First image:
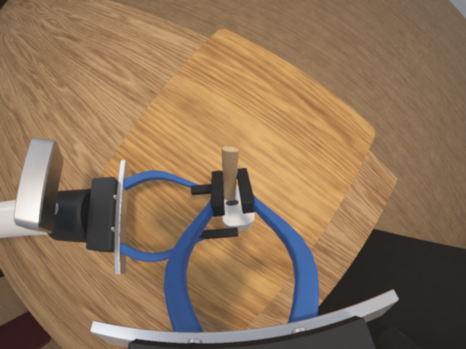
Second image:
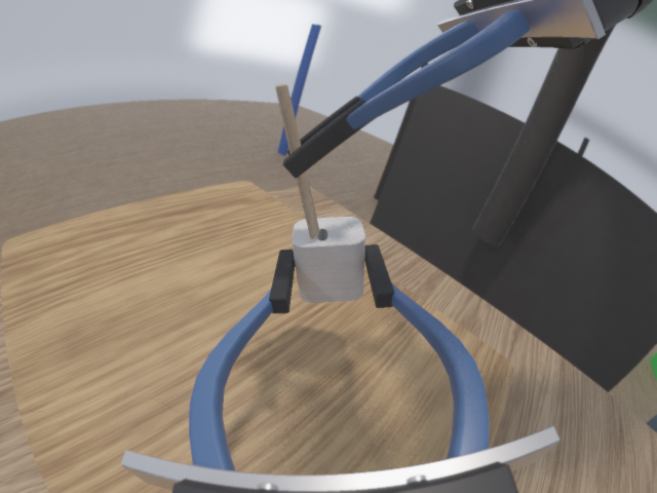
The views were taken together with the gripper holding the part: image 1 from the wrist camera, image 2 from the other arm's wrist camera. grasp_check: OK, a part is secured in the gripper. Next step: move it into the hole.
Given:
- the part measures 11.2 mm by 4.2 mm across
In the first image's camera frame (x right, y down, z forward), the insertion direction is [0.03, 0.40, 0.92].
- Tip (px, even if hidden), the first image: [229, 198]
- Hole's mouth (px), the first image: [232, 202]
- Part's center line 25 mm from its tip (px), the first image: [229, 186]
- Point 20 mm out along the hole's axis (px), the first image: [231, 196]
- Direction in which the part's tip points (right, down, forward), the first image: [-0.02, 0.52, 0.86]
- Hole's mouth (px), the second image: [322, 234]
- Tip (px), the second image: [315, 235]
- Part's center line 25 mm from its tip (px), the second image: [305, 190]
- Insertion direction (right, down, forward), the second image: [0.05, 0.84, 0.55]
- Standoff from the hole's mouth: 1 mm
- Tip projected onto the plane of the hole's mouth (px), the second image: [315, 237]
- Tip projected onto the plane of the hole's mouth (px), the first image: [229, 199]
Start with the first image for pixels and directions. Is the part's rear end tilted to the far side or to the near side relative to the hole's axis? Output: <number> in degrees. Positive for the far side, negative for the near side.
8
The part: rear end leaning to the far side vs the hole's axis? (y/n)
Yes
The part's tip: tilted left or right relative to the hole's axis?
Left
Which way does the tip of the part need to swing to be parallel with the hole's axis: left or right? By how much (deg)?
3° right
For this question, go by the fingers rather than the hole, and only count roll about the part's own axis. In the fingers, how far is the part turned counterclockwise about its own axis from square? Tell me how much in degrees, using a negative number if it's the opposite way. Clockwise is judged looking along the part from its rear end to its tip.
-14
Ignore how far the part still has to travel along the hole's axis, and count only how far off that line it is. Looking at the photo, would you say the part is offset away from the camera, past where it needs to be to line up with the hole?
Yes
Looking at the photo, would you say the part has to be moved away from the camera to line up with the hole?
No
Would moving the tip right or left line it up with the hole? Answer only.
Right
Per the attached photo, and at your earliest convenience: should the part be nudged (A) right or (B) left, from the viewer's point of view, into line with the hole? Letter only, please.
A
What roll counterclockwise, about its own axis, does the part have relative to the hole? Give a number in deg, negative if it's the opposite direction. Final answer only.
-14
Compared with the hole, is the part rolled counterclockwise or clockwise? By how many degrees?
14° clockwise
